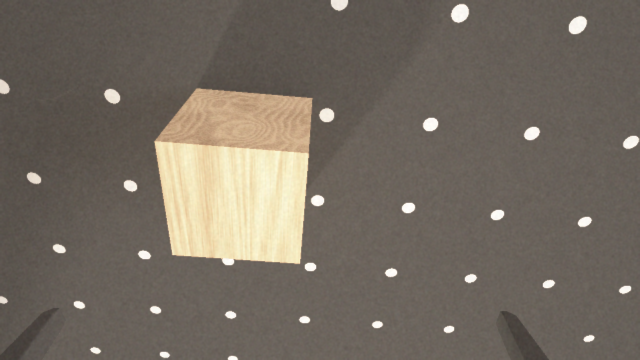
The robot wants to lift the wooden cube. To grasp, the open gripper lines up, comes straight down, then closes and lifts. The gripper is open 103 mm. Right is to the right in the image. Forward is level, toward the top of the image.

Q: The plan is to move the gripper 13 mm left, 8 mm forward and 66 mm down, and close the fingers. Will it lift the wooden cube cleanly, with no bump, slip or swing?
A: Yes

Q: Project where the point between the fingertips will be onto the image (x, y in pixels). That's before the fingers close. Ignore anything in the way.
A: (260, 152)

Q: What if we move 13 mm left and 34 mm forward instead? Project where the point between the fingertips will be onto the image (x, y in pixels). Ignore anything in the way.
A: (200, 198)

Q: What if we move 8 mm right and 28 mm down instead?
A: (314, 237)
